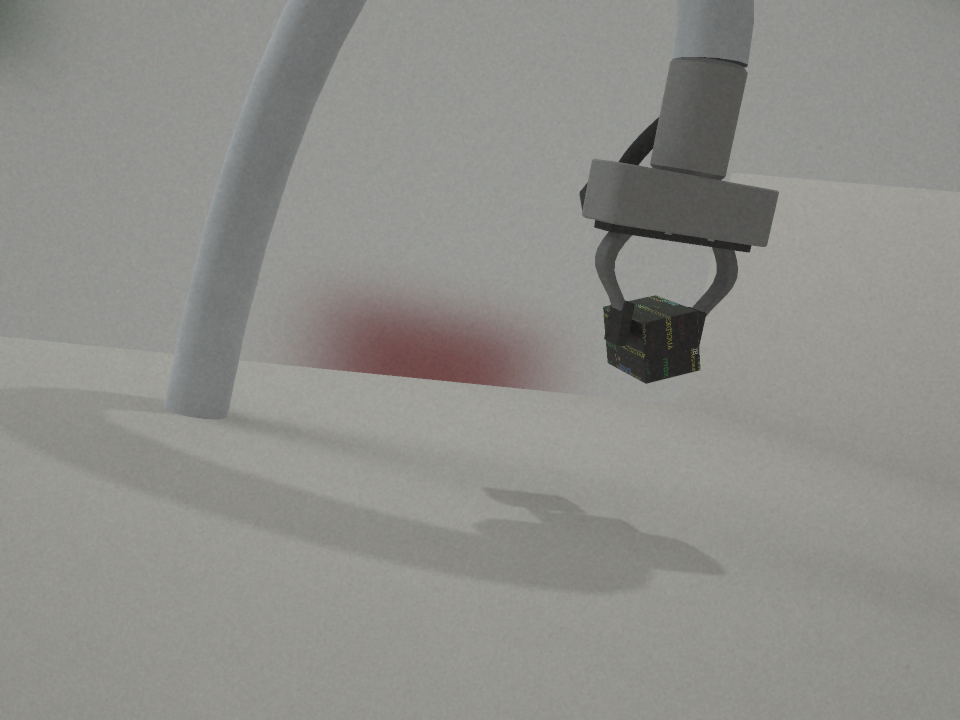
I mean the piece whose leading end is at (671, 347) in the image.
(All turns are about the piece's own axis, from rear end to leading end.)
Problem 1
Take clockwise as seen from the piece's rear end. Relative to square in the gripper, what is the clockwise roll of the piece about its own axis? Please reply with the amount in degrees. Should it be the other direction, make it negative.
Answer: 17.6
